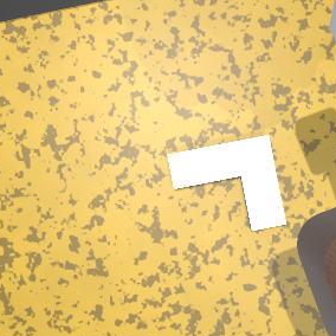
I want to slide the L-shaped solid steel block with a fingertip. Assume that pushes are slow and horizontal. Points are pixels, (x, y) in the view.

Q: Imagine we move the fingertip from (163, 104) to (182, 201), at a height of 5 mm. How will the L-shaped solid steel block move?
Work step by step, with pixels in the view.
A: In the view, it goes mostly down.
The center of mass is at (235, 175).
The push's line passes left of the center of mass.
Pushing down, left of the center of mass, turns it counterclockwise.
Answer: It slides, and turns counterclockwise by about 40° (seen from above).
